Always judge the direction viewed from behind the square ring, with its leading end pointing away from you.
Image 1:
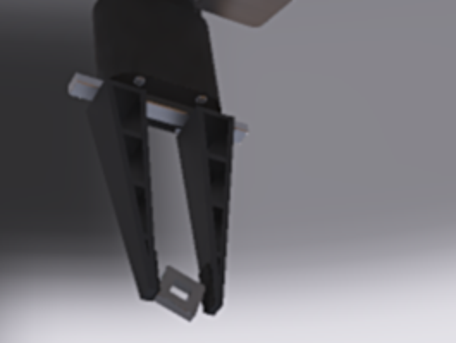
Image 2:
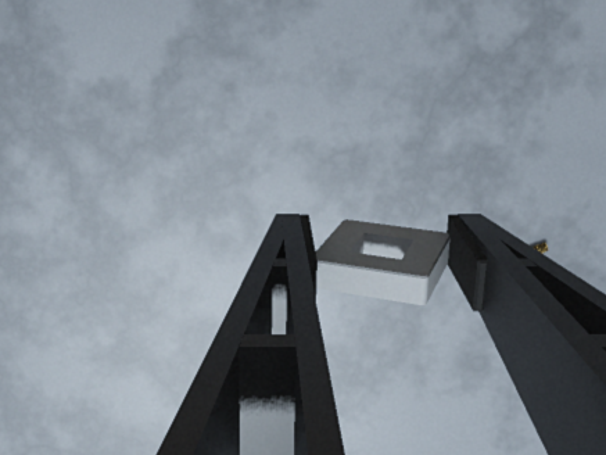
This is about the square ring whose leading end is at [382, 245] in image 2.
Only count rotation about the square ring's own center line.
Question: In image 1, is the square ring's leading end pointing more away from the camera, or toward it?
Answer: Toward
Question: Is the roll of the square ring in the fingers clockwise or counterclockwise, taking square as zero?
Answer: Counterclockwise
